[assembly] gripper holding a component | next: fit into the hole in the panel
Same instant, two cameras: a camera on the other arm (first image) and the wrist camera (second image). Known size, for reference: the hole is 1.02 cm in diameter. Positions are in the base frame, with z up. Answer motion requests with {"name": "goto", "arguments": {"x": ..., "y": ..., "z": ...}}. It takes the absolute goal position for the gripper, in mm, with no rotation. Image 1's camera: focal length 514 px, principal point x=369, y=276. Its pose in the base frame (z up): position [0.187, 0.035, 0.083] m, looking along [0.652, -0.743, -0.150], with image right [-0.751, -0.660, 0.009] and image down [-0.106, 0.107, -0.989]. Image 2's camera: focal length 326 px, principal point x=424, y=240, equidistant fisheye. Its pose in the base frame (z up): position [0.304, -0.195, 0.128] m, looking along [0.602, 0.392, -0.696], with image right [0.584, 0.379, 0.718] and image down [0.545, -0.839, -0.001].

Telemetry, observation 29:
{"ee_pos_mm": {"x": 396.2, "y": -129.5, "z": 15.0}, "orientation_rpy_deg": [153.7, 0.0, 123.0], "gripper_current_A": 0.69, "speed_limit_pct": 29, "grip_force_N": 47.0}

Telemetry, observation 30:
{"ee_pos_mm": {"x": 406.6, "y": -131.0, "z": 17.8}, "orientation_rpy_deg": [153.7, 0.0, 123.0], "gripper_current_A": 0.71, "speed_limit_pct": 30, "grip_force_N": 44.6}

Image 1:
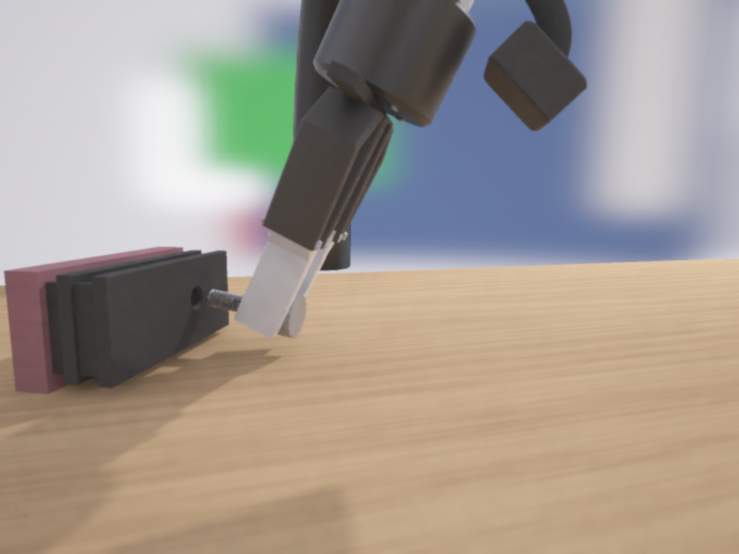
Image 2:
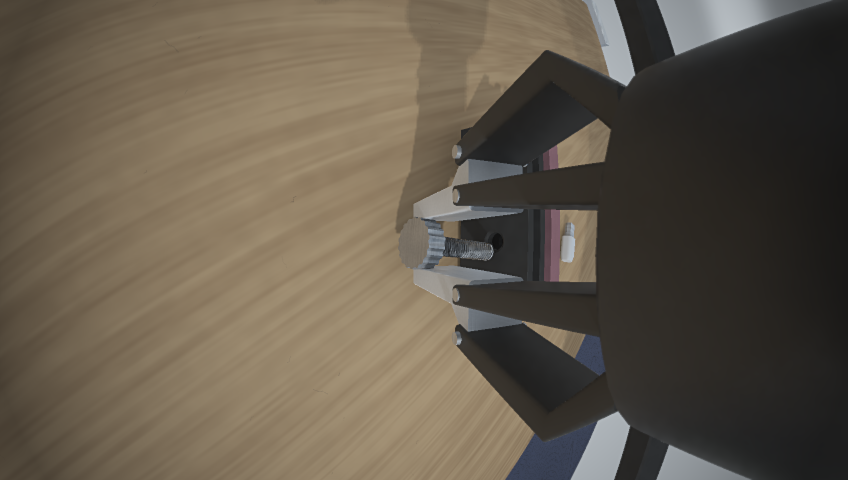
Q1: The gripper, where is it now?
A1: {"x": 406.6, "y": -131.0, "z": 17.8}

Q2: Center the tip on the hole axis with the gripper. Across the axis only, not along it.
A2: {"name": "goto", "arguments": {"x": 403.5, "y": -125.9, "z": 18.9}}
